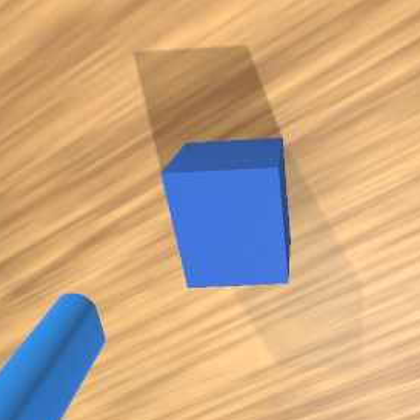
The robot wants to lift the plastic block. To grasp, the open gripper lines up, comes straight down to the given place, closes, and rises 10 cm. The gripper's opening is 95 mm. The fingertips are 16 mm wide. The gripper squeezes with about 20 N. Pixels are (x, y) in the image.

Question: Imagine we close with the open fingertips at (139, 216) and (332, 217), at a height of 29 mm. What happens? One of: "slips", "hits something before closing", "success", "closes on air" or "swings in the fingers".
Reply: success
